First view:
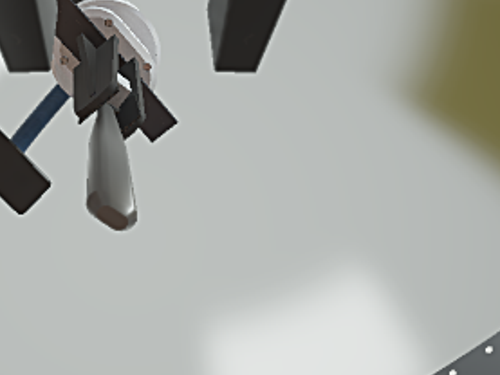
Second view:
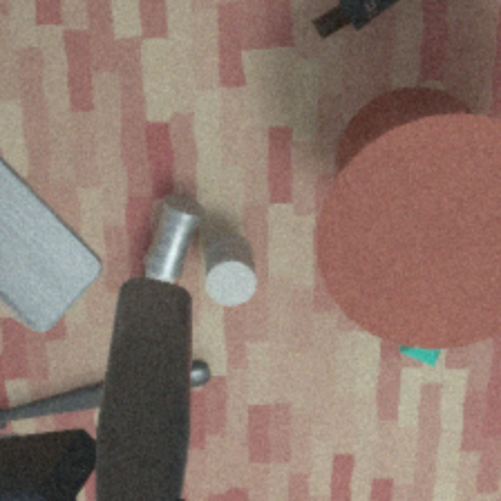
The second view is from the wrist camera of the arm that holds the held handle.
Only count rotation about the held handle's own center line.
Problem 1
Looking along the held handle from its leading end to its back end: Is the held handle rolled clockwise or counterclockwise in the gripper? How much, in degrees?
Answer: 13° counterclockwise
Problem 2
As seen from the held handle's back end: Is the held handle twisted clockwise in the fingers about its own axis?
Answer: yes
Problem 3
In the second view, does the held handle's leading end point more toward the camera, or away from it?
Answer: away
